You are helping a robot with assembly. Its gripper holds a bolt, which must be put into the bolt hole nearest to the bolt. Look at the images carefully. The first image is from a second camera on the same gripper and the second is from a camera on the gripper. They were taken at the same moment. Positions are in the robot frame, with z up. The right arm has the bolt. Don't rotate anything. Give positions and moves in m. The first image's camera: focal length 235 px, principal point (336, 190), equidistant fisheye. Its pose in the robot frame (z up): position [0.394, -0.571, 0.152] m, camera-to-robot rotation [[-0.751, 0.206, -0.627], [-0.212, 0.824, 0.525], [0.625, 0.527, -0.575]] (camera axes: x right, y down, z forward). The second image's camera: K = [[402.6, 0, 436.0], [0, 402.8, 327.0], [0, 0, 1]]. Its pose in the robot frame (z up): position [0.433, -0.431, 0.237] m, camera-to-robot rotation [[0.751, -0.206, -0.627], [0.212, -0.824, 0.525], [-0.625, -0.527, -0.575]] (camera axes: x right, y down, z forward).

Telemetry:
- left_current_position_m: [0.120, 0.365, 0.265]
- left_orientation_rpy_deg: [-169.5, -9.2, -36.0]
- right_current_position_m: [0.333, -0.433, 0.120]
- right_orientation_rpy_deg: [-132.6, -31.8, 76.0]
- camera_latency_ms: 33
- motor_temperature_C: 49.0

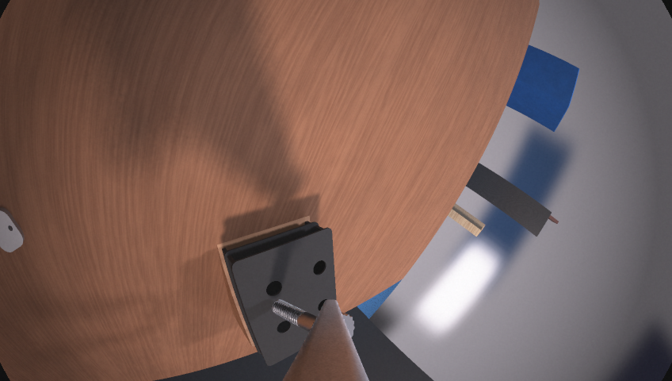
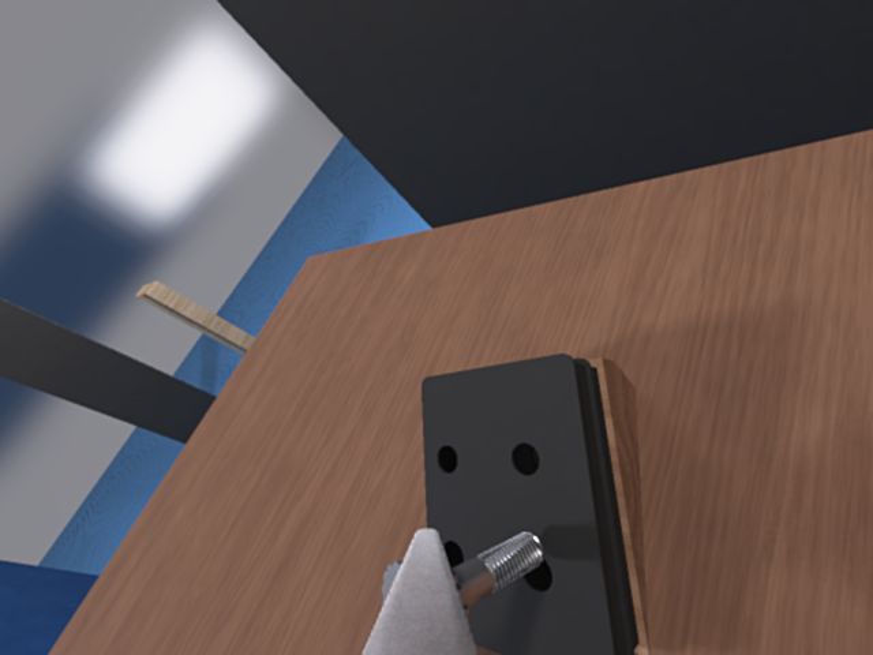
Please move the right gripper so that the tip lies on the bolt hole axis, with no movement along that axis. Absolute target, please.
[0.330, -0.443, 0.116]

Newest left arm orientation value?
[-169.5, -9.2, -36.0]
